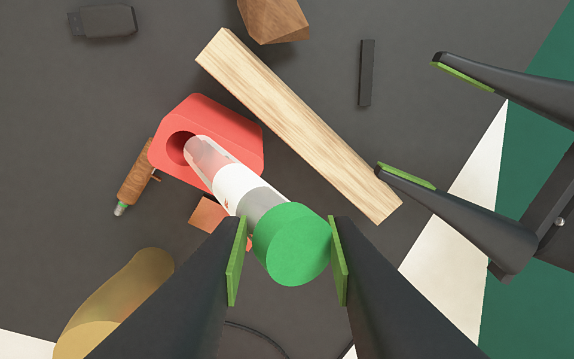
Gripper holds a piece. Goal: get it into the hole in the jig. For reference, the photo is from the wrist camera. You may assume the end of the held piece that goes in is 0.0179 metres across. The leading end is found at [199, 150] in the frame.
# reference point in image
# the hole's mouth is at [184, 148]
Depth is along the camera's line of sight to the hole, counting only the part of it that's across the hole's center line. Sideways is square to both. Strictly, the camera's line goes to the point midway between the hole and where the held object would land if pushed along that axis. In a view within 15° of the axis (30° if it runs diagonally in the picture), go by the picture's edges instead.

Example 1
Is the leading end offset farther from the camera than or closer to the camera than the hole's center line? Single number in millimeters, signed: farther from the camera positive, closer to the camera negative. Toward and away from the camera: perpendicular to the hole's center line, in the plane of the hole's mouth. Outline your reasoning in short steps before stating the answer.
Leading end at [199, 150], hole at [184, 148]
Gap along the axis ≈ 4.8 mm
Pushed straight in, it lands at [201, 148]
Its miss has a component of 8.4 px closer to the camera
Scale that way ≈ 1.71 px/mm
Offset = 8.4 / 1.71 = 4.9 mm
Final answer: -4.9

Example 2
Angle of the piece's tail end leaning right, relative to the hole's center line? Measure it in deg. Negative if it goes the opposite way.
17

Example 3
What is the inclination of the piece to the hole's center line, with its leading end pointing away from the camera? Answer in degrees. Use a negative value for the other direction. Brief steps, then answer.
Leading end at [199, 150]
50 mm back along its center line: [227, 178]
If it were straight, that would be at [182, 185]
The difference has a component of 24.3 px closer to the camera
At about 2.2 px/mm, that's 24.3 / 2.2 = 11.0 mm
Its tail end leans asin(11.0 / 50) = 13° that way, so its leading end points farther from the camera
Final answer: 13

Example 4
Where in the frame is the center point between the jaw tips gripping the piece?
[286, 228]

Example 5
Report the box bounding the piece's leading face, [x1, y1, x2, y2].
[184, 136, 214, 165]

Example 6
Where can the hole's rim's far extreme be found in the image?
[176, 163]

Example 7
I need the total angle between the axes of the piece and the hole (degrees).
22 degrees
